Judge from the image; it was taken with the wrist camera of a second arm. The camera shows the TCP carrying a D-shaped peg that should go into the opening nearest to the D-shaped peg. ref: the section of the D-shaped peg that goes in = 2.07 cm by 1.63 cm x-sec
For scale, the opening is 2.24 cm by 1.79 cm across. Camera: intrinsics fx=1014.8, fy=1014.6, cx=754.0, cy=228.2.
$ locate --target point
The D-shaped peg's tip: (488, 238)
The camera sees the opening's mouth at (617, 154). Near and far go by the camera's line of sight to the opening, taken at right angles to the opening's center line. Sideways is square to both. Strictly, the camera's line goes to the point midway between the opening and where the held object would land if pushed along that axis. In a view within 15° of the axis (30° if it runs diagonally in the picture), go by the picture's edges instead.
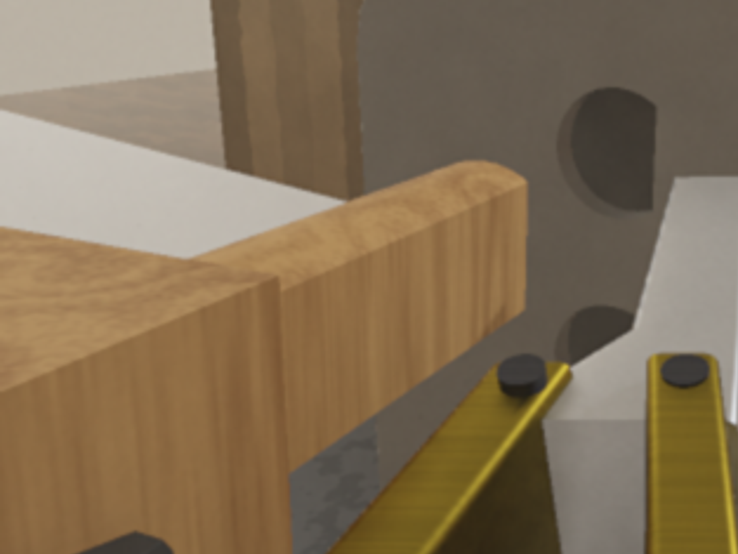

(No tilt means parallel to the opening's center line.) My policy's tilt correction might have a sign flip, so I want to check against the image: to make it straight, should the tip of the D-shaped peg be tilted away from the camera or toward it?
The tip should be tilted toward the camera.
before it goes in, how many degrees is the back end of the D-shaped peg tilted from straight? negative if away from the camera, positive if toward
+4°
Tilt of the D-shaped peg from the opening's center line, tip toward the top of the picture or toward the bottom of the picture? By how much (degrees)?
0°
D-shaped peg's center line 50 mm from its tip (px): (193, 389)
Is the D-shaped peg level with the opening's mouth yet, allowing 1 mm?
no
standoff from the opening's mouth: 41.0 mm
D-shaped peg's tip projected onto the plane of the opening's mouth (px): (622, 167)
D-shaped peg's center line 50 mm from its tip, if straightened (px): (166, 407)
